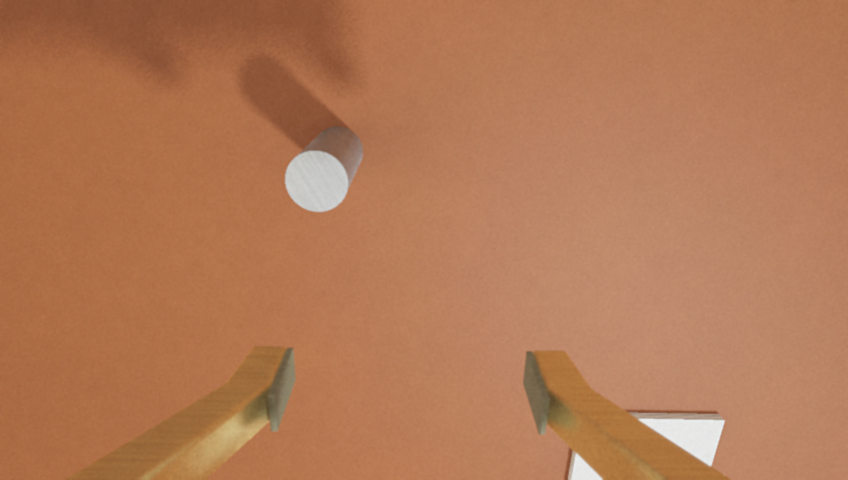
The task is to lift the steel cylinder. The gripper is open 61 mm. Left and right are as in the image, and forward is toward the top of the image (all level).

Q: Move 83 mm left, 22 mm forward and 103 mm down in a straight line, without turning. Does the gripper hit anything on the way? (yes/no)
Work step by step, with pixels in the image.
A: Path of the gripper's tip: (410, 364) to (221, 184)
Height above the table: 127 mm to 24 mm
After 101 mm, a finger hits the steel cylinder at (327, 210).
Answer: yes
